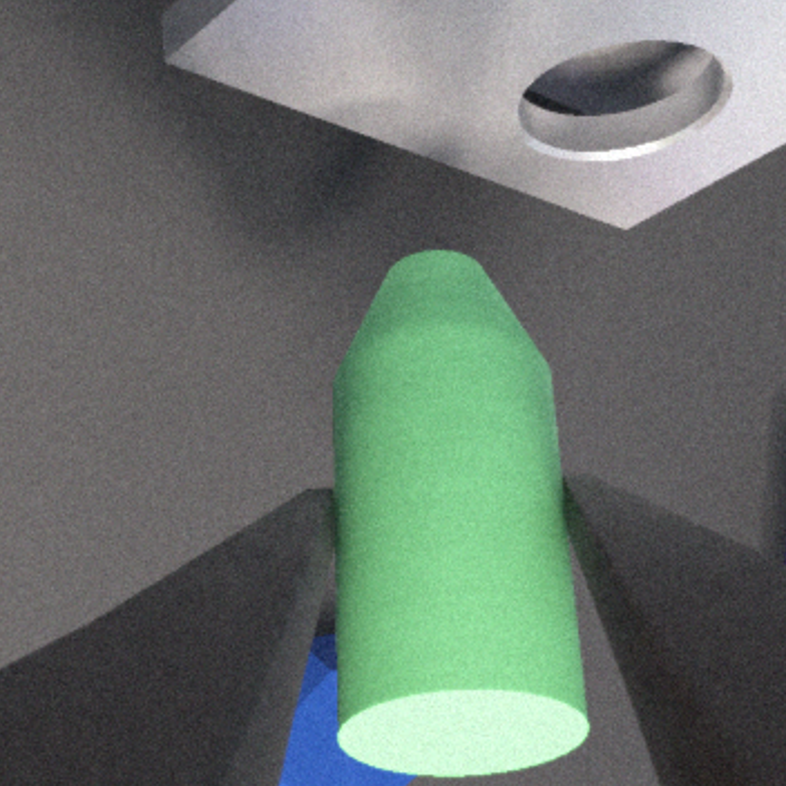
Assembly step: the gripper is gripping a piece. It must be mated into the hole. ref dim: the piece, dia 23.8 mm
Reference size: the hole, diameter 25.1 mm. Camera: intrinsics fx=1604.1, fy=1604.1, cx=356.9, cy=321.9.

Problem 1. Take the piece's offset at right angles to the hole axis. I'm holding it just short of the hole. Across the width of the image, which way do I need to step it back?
To the right.
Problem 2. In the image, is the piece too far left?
Yes
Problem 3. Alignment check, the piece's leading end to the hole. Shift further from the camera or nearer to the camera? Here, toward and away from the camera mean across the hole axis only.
further
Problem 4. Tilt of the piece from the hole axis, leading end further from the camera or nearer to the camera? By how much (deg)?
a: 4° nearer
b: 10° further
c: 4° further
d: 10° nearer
b
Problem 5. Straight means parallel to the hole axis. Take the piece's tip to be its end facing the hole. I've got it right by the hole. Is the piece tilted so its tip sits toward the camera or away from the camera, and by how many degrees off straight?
Tip away from the camera, 10°
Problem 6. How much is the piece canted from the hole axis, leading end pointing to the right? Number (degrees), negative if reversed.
+2
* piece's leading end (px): (435,279)
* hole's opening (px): (621,104)
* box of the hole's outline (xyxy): [519, 44, 726, 157]
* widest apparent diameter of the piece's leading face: 99 px
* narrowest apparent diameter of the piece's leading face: 57 px
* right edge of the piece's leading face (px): (484,273)
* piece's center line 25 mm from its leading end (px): (447,474)
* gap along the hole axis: 22.6 mm
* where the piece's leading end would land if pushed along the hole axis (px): (414,110)
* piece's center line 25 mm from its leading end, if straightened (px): (461,488)
